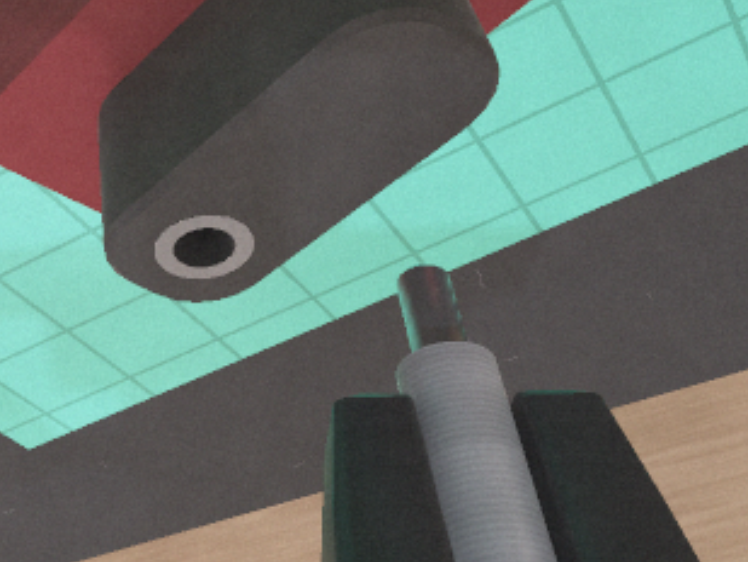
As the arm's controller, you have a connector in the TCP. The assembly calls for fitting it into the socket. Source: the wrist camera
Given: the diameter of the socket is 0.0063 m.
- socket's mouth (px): (204, 247)
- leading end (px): (421, 274)
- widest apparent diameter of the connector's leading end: 37 px
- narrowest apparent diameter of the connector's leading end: 22 px
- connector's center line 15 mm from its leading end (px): (455, 408)
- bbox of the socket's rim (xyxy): [173, 227, 235, 267]
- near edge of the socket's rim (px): (197, 228)
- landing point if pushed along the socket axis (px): (420, 272)
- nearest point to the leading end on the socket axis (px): (204, 249)
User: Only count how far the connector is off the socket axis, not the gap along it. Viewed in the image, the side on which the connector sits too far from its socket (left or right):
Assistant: Right
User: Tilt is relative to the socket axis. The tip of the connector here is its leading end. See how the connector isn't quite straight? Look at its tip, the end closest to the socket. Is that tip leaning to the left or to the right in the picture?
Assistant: Right
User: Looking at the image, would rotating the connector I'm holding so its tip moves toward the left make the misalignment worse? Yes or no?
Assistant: No
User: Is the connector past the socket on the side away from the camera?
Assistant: Yes
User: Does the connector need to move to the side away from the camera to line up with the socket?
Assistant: No
